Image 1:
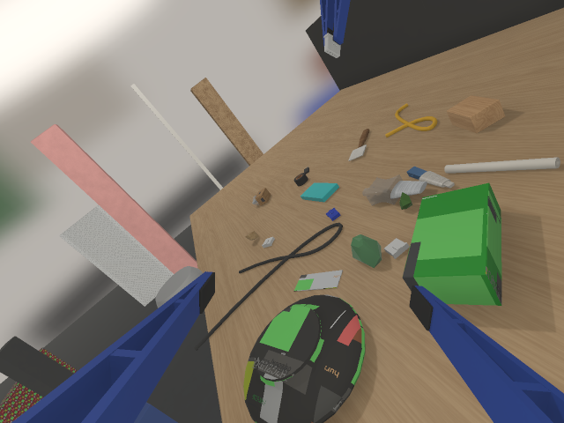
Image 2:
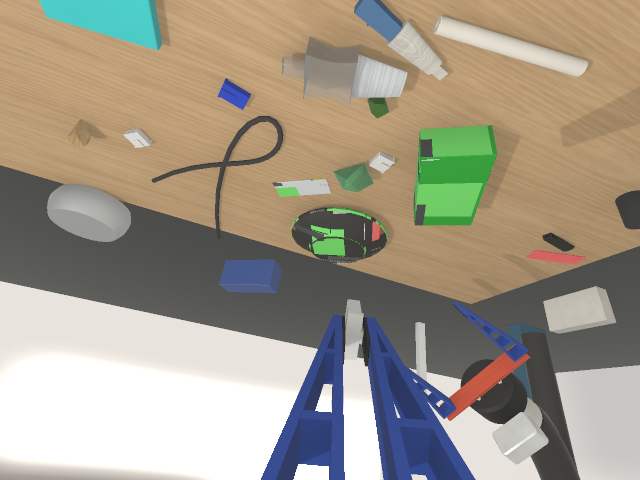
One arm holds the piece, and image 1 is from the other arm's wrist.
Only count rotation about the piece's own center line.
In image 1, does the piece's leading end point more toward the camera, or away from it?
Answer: toward

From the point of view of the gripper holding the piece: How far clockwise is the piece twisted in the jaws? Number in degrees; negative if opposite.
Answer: 4

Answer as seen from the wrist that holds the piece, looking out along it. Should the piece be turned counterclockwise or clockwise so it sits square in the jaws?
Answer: counterclockwise

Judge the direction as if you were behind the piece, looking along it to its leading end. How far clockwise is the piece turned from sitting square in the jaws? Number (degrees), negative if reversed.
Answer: 4
